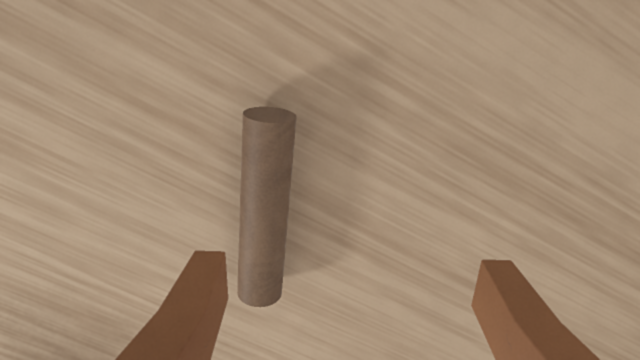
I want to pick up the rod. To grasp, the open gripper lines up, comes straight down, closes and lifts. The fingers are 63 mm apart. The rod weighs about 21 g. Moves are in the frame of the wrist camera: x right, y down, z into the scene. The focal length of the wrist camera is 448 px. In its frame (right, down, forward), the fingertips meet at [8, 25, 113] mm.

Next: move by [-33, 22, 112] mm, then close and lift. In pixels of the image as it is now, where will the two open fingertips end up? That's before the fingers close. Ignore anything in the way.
[207, 272] and [333, 276]

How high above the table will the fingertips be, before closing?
6 mm

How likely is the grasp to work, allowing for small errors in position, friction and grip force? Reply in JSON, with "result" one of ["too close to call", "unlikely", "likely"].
{"result": "likely"}
